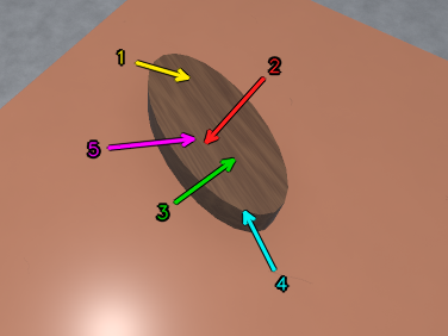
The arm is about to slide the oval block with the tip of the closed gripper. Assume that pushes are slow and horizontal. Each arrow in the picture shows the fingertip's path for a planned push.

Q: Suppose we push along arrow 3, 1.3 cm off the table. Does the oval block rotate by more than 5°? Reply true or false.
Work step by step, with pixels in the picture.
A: The push goes from (175, 202) to (232, 160).
In the picture, it goes mostly right.
The center of mass is at (209, 136).
The push's line passes below the center of mass.
Pushing right, below the center of mass, turns it counterclockwise.
Answer: true
